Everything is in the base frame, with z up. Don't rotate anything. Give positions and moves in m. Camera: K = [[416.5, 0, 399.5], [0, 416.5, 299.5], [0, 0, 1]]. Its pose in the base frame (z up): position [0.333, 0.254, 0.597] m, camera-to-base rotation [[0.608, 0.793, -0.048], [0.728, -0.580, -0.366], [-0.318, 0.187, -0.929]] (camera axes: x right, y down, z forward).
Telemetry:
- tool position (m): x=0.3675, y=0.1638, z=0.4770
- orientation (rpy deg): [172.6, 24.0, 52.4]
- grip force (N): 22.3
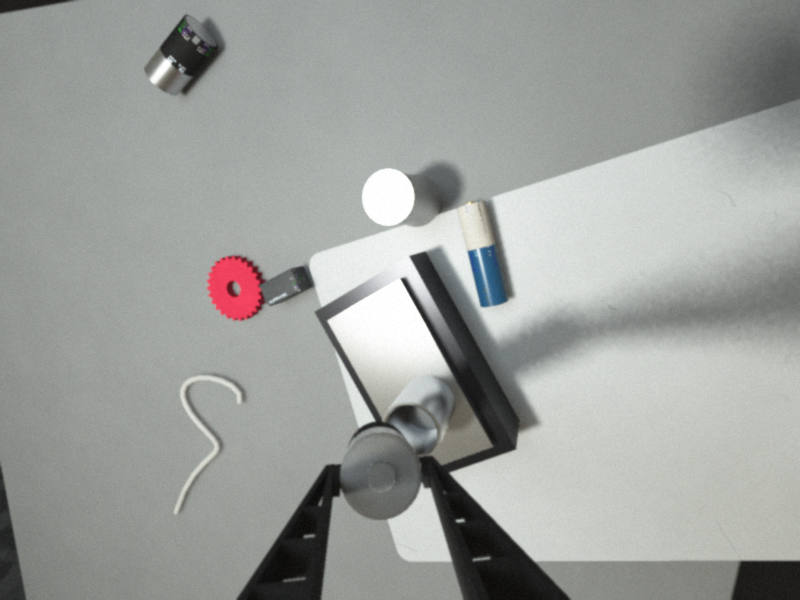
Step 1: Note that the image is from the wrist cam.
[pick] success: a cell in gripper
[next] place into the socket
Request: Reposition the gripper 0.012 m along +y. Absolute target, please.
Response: x=0.3675, y=0.1758, z=0.4770
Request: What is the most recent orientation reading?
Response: [172.6, 24.0, 52.4]
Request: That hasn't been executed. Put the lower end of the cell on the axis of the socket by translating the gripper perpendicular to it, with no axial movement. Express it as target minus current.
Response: x=0.0104, y=-0.0062, z=0.0000
